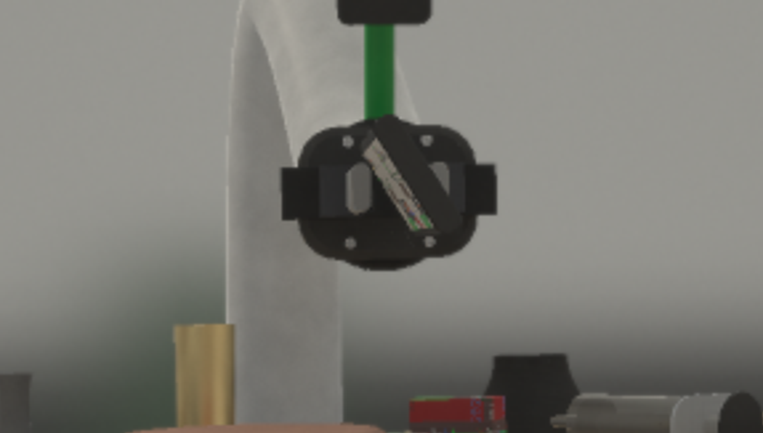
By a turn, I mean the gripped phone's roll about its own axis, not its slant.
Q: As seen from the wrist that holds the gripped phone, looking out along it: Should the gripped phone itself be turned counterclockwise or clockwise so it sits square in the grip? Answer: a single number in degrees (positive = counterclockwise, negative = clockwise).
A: 31

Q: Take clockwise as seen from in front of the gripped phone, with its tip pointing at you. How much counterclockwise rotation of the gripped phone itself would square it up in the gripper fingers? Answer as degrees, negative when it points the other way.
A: -31

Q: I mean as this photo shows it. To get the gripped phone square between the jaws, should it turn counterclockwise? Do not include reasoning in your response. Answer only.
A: No
